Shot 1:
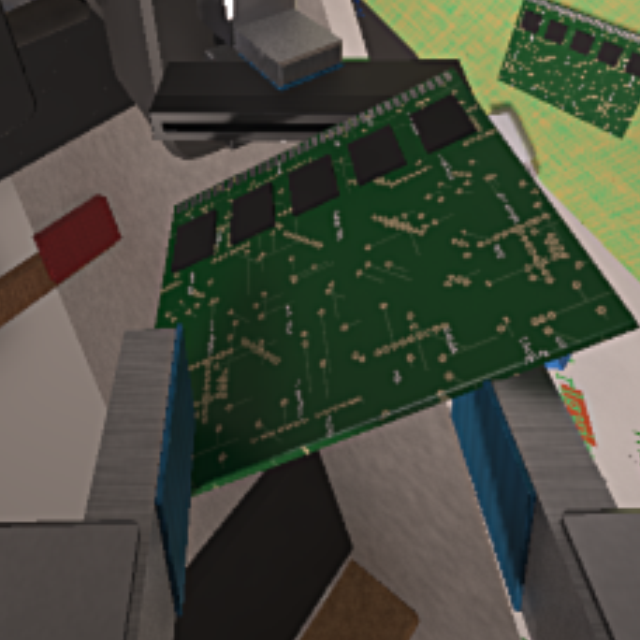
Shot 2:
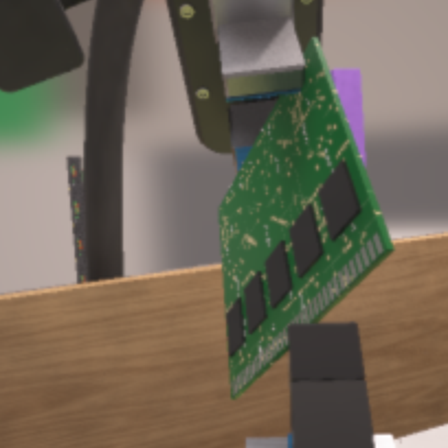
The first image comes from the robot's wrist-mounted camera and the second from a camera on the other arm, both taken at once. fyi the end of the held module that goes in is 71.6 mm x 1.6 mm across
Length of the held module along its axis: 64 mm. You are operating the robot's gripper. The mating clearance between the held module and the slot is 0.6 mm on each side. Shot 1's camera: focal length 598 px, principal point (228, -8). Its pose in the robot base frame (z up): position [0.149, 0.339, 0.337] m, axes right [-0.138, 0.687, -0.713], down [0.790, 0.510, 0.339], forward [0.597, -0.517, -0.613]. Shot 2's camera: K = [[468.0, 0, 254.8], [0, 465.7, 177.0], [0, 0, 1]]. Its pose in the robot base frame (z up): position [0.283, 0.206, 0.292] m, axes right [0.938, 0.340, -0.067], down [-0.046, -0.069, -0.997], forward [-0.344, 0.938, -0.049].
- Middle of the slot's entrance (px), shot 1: (308, 128)
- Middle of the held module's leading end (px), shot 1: (308, 142)
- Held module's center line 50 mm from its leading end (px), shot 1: (342, 334)
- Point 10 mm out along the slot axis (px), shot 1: (308, 156)
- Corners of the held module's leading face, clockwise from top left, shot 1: (179, 202), (446, 70), (449, 76), (183, 206)
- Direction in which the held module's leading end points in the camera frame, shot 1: [0.03, -0.33, 0.94]
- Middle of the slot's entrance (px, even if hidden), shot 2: (312, 386)
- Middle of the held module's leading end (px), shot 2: (293, 342)
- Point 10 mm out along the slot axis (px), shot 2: (308, 336)
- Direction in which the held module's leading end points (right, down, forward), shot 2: [0.11, 0.74, -0.67]
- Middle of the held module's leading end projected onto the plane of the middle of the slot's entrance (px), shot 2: (296, 387)
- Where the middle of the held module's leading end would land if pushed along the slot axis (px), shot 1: (308, 118)
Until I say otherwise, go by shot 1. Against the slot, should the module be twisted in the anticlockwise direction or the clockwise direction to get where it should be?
clockwise
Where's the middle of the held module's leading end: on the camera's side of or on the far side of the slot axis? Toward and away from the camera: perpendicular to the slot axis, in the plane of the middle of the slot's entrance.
Camera's side
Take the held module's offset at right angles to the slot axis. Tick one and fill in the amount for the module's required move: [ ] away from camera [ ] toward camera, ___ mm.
Away from camera, 3.0 mm
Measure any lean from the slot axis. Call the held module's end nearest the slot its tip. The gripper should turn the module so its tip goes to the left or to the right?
So the tip goes to the right.
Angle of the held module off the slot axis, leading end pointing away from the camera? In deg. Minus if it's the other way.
6
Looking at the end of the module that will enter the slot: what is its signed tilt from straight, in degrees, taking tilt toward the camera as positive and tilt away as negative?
-6°
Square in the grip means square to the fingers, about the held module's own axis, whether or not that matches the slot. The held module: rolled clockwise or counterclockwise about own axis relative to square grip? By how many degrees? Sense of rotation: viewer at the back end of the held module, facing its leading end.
Counterclockwise, 27 degrees
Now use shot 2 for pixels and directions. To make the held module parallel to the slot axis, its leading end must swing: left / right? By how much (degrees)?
Left, 6 degrees
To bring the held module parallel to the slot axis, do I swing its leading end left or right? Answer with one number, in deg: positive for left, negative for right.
6
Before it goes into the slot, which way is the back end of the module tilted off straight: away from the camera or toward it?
The back end is tilted 6° away from the camera.
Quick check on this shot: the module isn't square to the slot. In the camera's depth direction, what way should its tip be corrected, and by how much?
Away from the camera, 6°
